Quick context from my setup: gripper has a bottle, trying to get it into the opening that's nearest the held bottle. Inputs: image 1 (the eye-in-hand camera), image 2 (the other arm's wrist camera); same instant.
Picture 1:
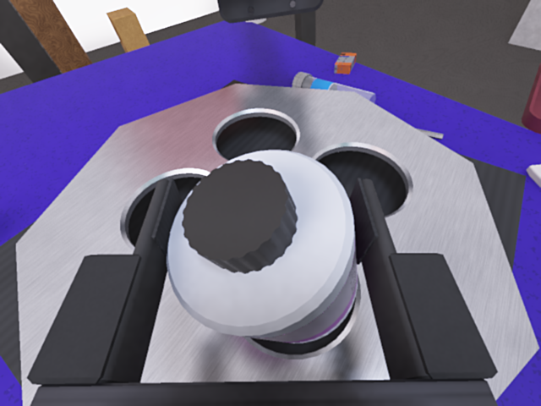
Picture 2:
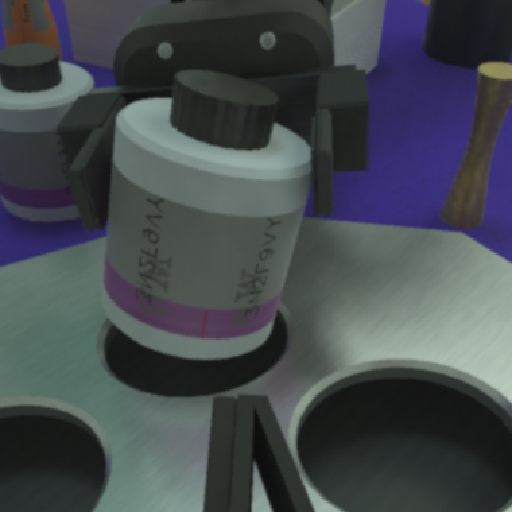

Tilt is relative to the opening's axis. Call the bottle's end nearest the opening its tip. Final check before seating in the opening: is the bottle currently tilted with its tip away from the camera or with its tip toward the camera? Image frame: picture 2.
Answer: It is tilted with its tip 2° toward the camera.
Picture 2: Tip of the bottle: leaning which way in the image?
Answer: Left
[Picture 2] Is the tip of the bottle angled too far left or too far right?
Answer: Too far left
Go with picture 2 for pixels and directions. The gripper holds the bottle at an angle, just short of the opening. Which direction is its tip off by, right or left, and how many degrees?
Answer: Left, 16 degrees
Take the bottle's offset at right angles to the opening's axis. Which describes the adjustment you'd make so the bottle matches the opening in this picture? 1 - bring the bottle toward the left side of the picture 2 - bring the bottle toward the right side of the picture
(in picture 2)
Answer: 2
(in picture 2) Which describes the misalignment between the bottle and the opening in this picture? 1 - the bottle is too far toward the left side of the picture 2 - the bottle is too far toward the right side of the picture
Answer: 1
